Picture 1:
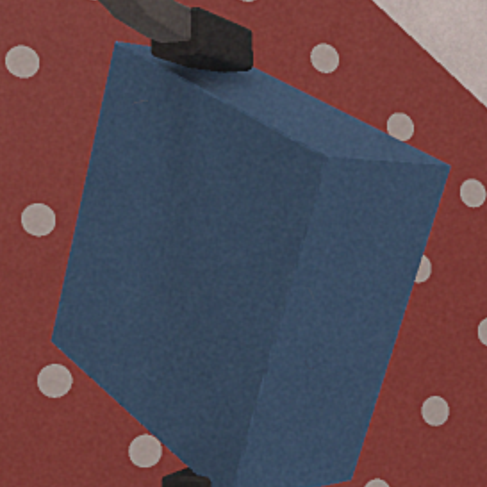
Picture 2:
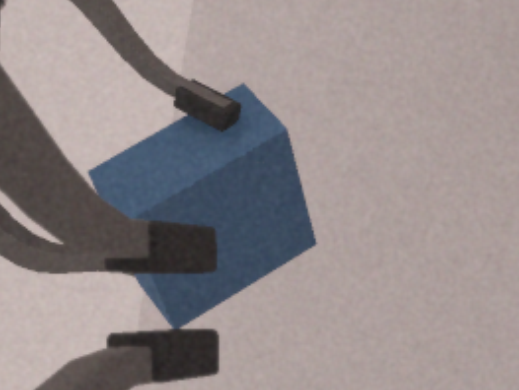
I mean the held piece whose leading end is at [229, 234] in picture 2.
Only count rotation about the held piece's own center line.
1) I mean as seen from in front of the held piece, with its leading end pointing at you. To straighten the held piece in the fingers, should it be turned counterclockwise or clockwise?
Clockwise
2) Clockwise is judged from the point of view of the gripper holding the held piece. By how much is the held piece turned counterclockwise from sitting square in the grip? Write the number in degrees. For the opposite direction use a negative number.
-24
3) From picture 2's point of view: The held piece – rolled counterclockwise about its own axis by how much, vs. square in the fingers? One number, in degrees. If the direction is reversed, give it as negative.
24
